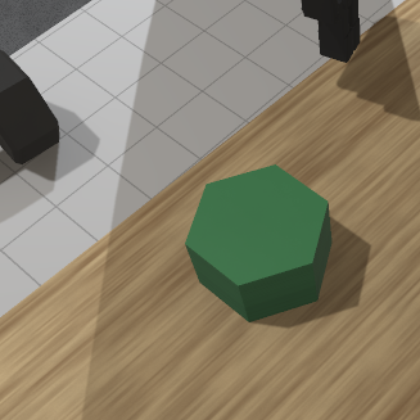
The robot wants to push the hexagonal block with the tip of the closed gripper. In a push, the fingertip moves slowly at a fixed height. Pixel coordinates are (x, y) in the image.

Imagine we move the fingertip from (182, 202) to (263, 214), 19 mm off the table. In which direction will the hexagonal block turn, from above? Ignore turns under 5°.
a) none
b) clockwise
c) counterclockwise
b
